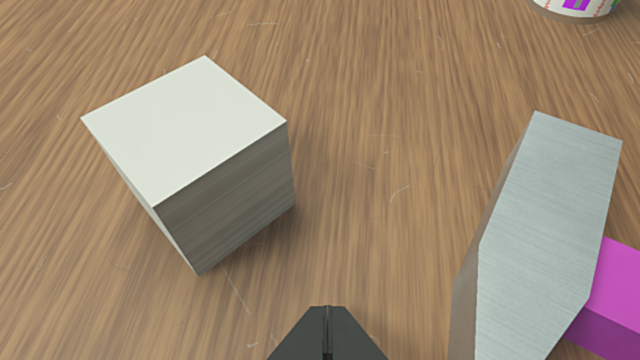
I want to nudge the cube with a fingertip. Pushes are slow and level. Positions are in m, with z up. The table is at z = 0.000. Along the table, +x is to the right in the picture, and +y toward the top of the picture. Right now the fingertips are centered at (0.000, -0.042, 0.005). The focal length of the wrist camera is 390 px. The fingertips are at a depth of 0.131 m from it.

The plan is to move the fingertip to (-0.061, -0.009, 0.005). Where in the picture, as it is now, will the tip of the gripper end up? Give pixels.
(169, 225)

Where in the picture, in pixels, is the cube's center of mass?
(201, 165)

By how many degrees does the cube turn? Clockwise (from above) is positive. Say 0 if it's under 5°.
38

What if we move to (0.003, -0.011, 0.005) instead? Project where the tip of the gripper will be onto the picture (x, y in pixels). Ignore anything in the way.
(333, 229)

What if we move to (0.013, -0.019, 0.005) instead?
(361, 248)
